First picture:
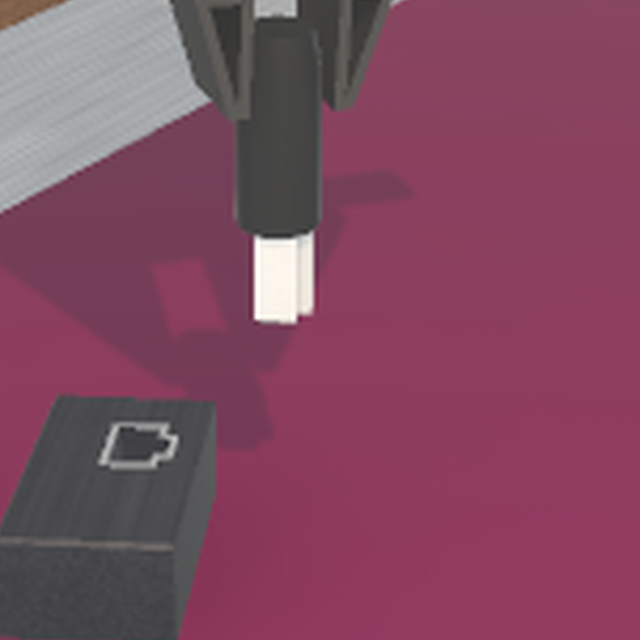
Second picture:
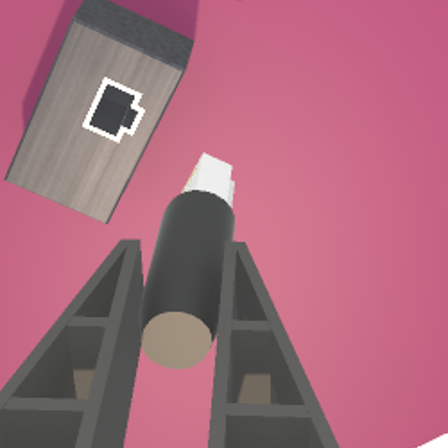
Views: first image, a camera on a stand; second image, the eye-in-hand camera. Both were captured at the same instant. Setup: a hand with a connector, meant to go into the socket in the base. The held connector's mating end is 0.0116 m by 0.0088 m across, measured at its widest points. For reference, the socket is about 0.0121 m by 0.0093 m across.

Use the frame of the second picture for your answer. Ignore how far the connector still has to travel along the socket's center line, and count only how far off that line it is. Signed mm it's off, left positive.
-24.2 mm
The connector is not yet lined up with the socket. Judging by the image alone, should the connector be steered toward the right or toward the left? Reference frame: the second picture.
Toward the left
